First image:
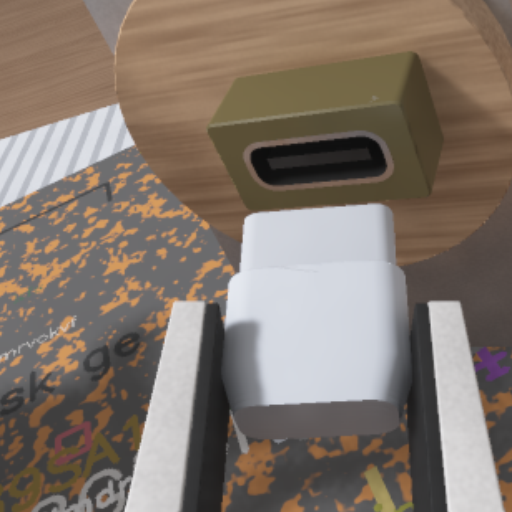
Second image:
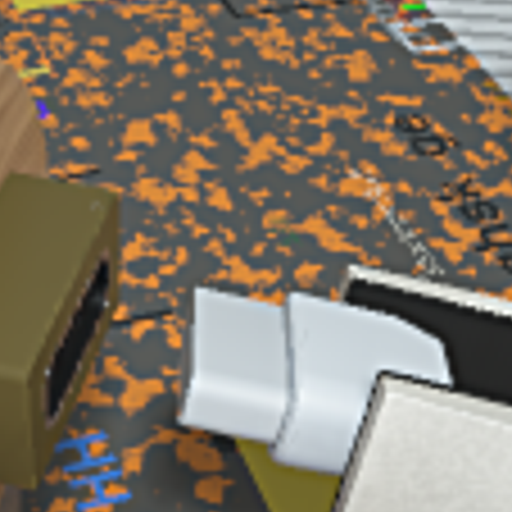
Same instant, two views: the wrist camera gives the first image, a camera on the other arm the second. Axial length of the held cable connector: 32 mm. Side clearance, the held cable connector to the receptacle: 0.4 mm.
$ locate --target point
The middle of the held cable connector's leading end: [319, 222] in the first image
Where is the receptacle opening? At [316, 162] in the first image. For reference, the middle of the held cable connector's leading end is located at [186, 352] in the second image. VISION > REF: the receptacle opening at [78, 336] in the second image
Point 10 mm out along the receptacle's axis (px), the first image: [300, 202]
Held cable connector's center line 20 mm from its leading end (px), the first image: [317, 338]
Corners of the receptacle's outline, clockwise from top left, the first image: [244, 149], [376, 134], [391, 175], [263, 187]
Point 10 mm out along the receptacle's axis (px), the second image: [159, 352]
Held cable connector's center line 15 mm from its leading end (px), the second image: [306, 379]
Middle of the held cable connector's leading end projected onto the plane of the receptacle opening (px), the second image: [87, 331]
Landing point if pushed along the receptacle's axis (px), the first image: [338, 170]
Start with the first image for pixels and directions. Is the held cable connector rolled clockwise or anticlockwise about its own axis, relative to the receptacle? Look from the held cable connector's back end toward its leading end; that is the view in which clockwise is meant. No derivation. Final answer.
Clockwise
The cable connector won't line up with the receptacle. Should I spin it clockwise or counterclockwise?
Spin it 13° counterclockwise.
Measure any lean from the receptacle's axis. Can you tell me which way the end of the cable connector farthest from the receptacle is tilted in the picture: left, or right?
Right
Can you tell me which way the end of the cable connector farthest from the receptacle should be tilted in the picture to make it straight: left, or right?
Left
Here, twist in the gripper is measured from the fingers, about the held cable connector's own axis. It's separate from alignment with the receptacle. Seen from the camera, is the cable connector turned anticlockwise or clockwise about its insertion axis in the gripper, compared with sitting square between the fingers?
Anticlockwise
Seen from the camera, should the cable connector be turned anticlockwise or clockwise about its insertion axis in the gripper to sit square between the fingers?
Clockwise
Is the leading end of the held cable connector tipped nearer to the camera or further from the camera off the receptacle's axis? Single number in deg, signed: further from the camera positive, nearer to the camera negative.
-3
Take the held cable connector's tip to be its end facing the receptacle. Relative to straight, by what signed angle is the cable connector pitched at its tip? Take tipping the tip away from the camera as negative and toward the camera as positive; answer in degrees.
+3°
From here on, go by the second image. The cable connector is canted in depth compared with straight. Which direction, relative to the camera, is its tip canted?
Toward the camera
